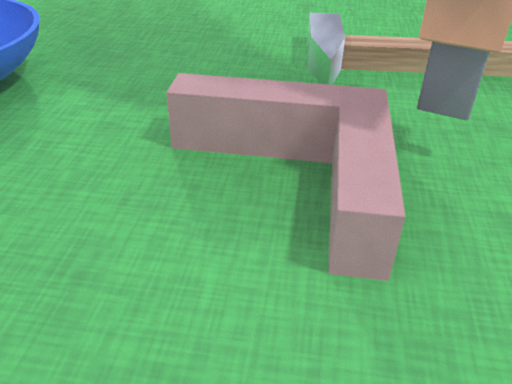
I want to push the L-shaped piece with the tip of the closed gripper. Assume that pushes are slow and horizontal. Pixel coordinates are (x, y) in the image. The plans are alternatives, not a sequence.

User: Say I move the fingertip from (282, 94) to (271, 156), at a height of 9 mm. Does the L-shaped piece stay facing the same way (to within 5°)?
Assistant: No

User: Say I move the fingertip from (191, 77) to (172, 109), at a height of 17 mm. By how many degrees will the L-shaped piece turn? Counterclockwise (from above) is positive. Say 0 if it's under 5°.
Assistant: 14

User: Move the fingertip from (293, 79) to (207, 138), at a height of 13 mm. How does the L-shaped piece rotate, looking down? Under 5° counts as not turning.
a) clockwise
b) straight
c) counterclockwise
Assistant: c
